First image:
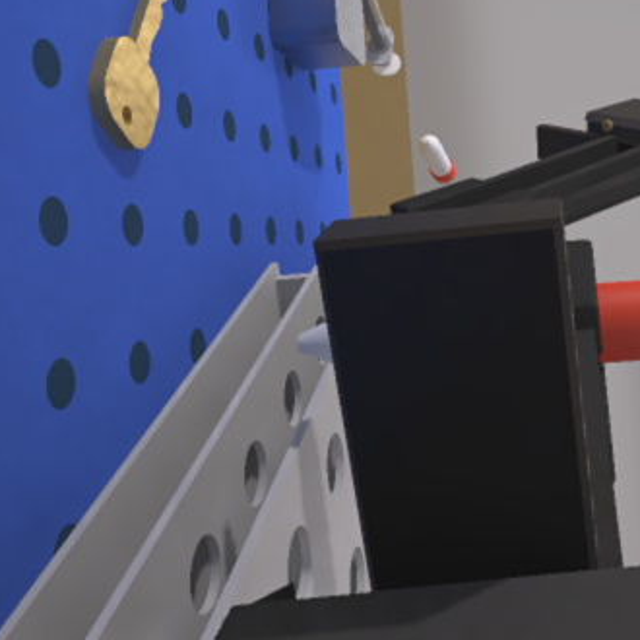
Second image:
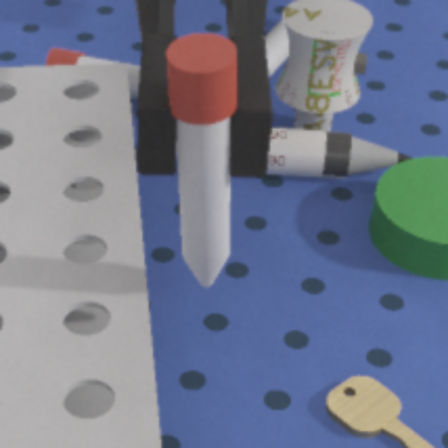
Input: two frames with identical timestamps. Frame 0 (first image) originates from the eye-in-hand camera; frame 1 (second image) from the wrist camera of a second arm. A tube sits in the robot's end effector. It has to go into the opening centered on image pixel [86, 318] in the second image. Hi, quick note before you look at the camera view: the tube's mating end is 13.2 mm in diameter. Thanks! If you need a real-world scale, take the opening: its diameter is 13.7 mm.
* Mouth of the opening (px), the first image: [335, 465]
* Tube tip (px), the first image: [299, 343]
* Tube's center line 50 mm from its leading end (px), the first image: [556, 325]
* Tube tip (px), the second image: [206, 283]
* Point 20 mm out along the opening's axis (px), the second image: [80, 262]
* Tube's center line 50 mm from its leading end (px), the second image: [203, 133]
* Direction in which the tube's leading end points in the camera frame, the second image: [0.03, 0.57, 0.82]
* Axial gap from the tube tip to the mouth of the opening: 1 mm
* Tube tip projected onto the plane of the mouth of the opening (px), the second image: [206, 285]
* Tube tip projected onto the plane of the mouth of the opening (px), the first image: [293, 344]
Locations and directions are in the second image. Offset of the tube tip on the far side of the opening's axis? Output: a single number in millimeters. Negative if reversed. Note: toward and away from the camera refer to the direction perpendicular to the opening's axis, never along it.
12
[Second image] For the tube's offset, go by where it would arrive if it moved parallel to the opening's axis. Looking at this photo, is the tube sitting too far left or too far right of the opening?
It's sitting too far right.
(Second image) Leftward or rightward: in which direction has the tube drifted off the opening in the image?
Rightward
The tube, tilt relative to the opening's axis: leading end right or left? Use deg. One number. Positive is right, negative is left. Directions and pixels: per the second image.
3
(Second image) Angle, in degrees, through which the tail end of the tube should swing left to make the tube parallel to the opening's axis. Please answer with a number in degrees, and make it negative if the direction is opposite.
-3
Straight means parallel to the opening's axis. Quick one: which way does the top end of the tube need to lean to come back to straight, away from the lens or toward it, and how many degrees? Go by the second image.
Away from the lens, 3°
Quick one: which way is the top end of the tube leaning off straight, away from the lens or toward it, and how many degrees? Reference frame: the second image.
Toward the lens, 3°
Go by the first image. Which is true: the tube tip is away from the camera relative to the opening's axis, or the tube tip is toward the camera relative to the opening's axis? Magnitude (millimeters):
Toward, 27 mm
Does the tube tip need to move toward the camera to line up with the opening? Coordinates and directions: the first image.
No
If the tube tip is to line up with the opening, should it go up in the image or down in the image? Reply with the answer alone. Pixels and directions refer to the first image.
Down
